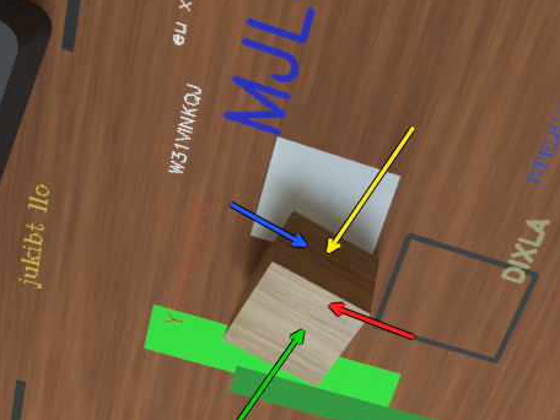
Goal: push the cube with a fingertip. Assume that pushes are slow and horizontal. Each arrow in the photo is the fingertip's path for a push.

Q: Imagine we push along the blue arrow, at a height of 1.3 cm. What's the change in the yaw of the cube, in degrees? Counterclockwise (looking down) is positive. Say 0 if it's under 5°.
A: -29
